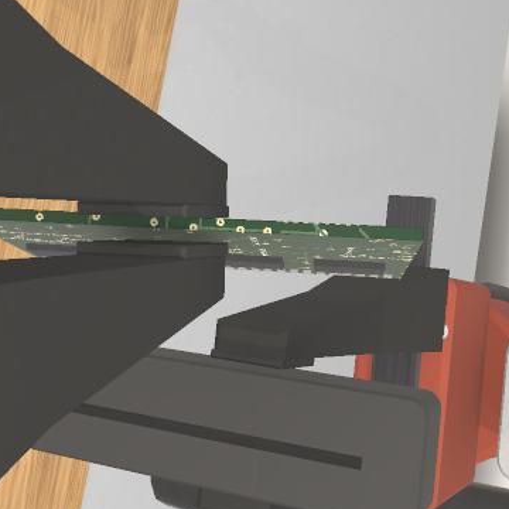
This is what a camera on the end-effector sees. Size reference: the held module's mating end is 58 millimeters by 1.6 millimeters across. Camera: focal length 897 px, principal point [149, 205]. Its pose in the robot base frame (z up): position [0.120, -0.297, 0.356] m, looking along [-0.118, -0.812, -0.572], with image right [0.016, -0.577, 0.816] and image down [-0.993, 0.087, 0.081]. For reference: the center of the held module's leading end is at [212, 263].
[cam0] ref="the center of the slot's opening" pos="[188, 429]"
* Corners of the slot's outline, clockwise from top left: [44, 395], [358, 456], [357, 469], [43, 406]
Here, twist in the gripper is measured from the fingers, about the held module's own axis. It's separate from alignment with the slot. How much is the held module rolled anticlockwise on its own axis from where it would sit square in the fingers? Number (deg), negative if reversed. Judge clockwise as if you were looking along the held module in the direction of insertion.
-1
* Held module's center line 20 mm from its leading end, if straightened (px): [161, 256]
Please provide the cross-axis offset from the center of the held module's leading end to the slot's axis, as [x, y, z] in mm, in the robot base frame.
[-27.6, 6.6, -3.8]
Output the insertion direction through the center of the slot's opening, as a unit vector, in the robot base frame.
[-0.21, -0.96, -0.17]
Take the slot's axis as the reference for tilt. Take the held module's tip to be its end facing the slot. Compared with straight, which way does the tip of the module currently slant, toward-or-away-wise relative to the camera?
Away from the camera
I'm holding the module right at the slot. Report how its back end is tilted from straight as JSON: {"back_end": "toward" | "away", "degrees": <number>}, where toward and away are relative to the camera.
{"back_end": "toward", "degrees": 14}
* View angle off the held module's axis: 11°
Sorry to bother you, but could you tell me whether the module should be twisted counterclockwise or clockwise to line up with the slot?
Clockwise
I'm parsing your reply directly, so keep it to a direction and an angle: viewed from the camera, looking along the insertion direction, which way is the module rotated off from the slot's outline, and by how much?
counterclockwise 4°
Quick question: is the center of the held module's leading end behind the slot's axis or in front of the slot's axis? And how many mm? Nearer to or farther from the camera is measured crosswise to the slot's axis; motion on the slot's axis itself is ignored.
11.0 mm in front
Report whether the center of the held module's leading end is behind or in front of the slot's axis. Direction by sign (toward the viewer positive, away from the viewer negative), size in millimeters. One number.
11.0
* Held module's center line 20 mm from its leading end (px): [194, 241]
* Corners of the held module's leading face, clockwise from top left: [44, 248], [394, 268], [394, 278], [43, 258]
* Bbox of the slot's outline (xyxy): [43, 395, 358, 469]
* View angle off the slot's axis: 23°
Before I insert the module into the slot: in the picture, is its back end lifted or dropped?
Lifted
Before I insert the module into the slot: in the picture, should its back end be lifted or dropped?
Dropped
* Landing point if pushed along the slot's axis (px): [231, 265]
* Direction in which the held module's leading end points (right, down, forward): [0.19, 0.21, 0.96]
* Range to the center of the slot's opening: 15.6 cm
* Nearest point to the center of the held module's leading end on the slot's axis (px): [166, 436]
